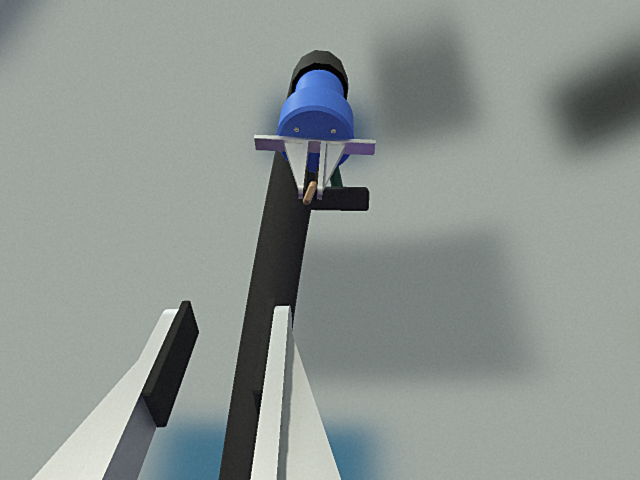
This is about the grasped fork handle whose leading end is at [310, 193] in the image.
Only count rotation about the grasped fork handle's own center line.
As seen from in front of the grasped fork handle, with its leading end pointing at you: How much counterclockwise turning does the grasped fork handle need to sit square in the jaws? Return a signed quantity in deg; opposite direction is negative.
20
